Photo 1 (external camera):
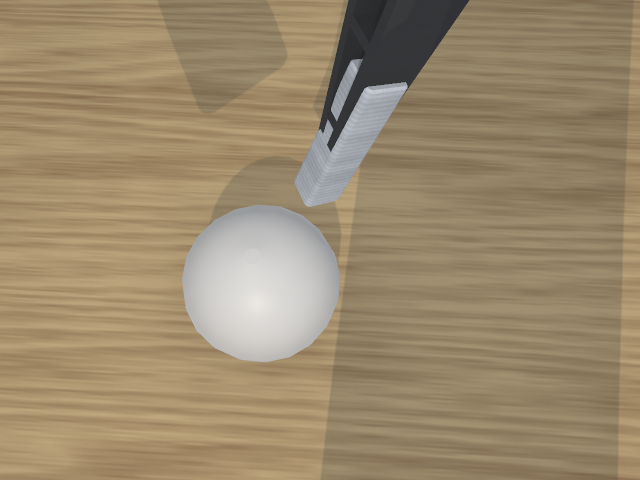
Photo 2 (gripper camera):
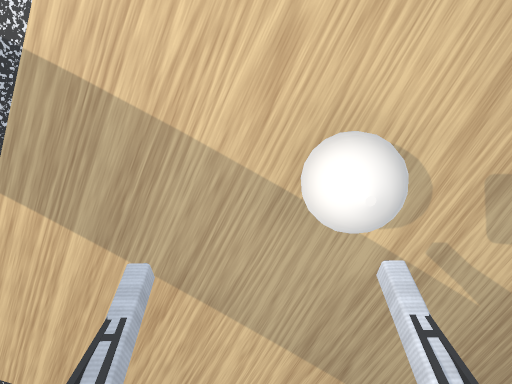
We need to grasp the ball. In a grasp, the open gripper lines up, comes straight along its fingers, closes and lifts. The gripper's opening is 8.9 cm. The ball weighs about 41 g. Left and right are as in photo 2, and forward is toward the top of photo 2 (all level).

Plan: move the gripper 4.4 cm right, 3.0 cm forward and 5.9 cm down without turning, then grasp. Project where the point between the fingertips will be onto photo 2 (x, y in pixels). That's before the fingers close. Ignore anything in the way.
(341, 160)

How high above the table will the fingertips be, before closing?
0.8 cm

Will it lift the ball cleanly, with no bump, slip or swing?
Yes

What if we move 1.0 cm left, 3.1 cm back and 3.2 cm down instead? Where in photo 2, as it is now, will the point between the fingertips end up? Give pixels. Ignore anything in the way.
(243, 282)

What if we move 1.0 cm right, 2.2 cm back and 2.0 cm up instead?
(295, 356)

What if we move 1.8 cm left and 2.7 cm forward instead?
(215, 206)

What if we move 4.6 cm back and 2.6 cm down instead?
(263, 314)
